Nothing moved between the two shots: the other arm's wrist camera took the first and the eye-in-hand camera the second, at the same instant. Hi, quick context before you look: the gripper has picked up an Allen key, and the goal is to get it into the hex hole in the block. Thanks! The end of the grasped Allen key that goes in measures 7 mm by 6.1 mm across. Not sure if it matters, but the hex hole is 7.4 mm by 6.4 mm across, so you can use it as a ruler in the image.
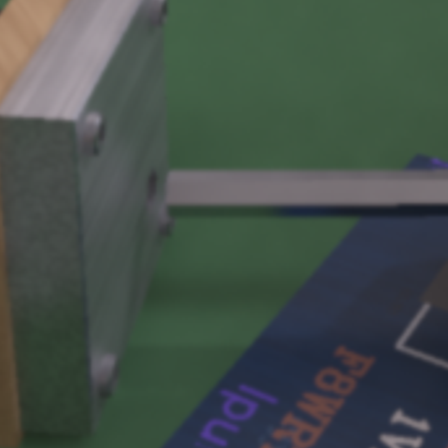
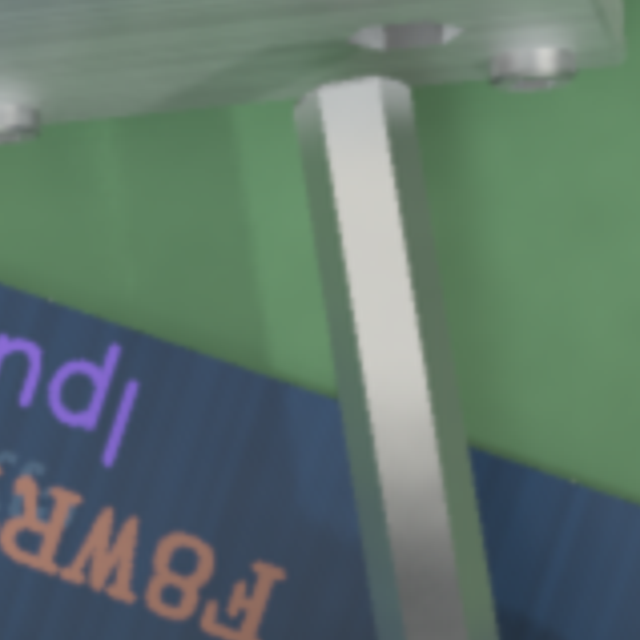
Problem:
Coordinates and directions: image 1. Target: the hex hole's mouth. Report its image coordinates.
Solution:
(151, 190)
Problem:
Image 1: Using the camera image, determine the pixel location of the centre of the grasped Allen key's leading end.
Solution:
(167, 194)
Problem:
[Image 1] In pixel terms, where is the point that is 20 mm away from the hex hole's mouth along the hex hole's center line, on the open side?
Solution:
(276, 198)
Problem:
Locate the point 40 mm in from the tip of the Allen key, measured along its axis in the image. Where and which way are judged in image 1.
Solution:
(424, 193)
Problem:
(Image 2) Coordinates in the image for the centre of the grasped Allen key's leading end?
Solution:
(349, 90)
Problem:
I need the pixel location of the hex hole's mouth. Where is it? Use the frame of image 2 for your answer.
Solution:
(404, 35)
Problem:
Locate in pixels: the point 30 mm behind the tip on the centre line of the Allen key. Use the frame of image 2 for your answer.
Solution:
(430, 590)
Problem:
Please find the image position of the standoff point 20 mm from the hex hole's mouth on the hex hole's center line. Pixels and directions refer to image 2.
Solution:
(423, 369)
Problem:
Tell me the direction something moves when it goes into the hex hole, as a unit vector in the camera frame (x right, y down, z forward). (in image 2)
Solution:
[-0.06, -1.00, 0.01]
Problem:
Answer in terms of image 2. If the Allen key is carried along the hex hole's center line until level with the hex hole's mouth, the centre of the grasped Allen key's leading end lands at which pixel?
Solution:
(346, 35)
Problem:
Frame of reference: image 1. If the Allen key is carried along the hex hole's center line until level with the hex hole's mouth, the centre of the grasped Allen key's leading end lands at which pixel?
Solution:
(146, 192)
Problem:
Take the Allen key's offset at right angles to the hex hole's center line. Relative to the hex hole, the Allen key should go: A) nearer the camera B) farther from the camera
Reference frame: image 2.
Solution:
B
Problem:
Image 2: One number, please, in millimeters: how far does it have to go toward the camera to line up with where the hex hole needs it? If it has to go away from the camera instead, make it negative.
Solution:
-1.1 mm
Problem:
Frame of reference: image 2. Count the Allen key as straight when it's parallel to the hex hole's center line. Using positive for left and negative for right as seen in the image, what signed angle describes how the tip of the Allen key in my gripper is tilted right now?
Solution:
5.9°
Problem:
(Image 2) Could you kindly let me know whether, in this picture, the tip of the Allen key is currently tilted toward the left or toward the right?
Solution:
The tip is tilted toward the left.
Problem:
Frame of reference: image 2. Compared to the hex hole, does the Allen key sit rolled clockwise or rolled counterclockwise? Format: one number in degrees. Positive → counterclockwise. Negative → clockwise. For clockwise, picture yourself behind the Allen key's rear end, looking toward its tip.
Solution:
-8.8
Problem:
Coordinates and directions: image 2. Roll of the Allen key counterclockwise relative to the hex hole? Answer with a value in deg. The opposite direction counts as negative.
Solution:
-8.8
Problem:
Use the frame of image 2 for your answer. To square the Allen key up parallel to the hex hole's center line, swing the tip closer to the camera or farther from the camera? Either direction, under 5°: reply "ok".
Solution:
ok
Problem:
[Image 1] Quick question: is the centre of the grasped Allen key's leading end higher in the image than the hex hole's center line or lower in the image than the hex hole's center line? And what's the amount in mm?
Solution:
Lower, 0.4 mm
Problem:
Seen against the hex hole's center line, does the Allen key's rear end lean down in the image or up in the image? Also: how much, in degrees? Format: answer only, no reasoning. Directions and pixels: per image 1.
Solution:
Up, 3.8°
